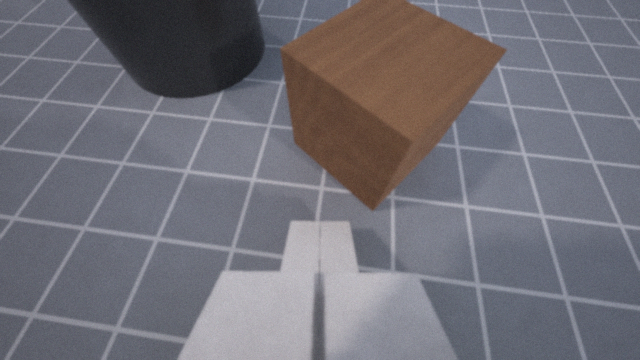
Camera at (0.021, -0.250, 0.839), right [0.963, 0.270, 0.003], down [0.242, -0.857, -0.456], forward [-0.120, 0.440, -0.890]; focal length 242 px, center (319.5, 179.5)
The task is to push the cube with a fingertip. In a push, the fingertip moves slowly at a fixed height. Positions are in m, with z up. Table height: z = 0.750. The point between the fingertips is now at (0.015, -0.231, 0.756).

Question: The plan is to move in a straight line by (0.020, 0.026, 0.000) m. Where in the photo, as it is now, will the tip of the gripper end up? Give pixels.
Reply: (388, 186)

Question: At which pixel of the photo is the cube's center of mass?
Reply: (376, 107)

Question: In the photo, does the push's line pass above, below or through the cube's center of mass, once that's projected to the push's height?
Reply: Below it

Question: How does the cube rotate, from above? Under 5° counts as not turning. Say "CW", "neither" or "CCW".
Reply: CCW
